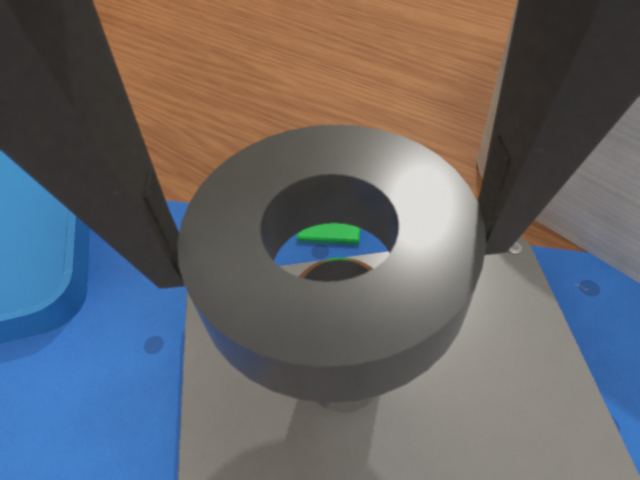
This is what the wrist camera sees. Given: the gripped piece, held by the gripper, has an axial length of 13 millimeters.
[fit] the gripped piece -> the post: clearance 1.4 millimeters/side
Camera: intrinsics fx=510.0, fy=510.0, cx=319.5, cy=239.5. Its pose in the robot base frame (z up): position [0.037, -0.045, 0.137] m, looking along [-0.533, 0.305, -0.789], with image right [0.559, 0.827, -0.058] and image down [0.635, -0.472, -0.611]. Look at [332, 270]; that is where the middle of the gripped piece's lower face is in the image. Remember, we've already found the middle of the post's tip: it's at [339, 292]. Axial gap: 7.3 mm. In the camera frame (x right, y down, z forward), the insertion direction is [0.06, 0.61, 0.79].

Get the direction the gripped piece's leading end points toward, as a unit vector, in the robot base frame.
[0.00, 0.00, -1.00]
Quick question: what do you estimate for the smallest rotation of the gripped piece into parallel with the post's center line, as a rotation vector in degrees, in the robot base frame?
[0, 0, 0]
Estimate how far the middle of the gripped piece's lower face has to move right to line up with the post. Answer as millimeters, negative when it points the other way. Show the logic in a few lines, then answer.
Leading end at [332, 270], post at [339, 292]
Gap along the axis ≈ 7.3 mm
Pushed straight on, it lands at [333, 292]
Its miss has a component of 5.2 px left
Scale that way ≈ 5.23 px/mm
Offset = 5.2 / 5.23 = 1.0 mm
Answer: +1.0
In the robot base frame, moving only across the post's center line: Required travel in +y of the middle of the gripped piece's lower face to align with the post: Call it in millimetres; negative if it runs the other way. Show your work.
Move right ≈ 1.0 mm, along [0.53, 0.85, 0.00]
Move away from the camera ≈ 0.0 mm, along [-0.85, 0.53, 0.00]
y: 1.0 × 0.85 + 0.0 × 0.53 = 0.8 mm
Answer: +0.8
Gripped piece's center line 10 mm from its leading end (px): [330, 236]
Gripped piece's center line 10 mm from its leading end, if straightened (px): [330, 236]
